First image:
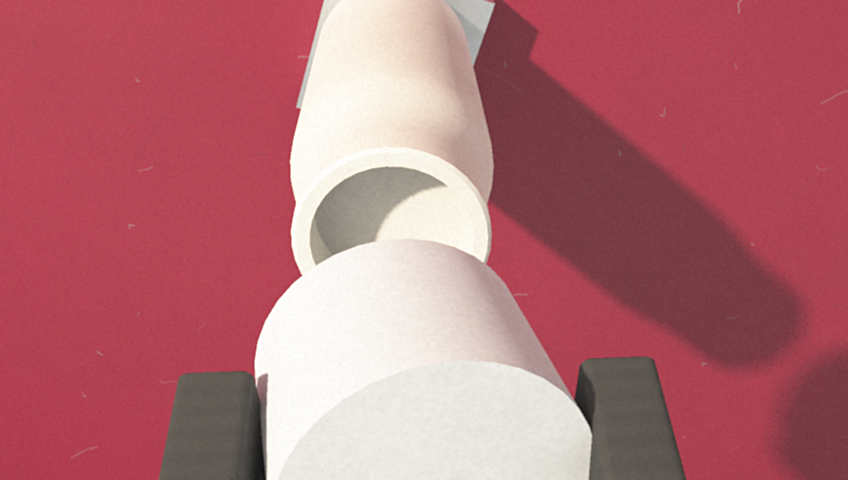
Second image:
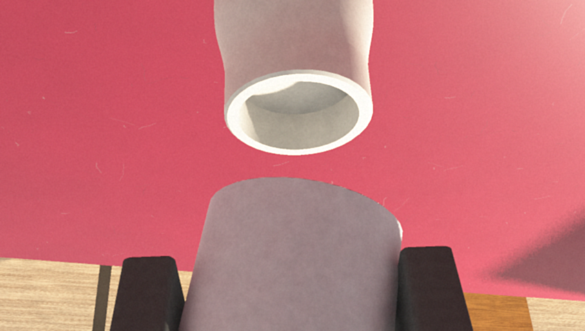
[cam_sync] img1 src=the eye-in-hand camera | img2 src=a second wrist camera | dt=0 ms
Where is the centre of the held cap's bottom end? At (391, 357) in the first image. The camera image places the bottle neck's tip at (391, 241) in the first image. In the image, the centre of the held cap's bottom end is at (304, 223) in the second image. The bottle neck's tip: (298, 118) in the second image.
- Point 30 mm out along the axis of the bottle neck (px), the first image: (391, 366)
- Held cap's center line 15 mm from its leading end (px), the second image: (290, 308)
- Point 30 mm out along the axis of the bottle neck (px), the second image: (305, 264)
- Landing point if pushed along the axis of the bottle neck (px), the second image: (298, 108)
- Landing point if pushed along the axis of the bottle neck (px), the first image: (392, 260)
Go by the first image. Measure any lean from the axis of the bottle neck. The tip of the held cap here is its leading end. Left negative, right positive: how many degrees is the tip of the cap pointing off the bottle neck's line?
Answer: -11°
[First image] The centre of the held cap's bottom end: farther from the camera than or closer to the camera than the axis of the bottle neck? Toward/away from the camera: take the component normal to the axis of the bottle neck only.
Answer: Farther
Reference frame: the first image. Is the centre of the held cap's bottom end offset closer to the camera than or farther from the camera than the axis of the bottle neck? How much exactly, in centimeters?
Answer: Farther, 0.3 cm
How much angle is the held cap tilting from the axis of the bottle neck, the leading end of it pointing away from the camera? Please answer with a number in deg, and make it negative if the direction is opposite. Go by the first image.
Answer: +1
